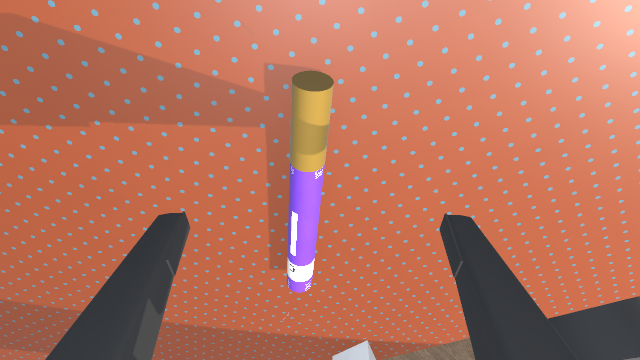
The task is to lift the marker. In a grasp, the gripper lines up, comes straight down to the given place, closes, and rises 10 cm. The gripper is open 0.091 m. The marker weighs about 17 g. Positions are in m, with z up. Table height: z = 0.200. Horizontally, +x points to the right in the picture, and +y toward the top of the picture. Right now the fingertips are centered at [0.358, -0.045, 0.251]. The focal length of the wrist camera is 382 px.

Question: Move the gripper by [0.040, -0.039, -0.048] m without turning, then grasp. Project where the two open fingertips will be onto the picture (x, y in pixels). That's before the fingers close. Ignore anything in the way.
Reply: [306, 198] and [480, 199]

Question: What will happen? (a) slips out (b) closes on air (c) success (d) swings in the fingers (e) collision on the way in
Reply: e

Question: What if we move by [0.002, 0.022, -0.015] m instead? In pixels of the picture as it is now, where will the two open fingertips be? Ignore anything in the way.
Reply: [190, 145] and [452, 147]

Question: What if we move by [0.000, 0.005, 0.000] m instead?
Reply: [184, 209] and [445, 211]

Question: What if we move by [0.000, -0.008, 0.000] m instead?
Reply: [193, 234] and [436, 236]

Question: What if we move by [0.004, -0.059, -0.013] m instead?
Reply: [230, 279] and [416, 280]
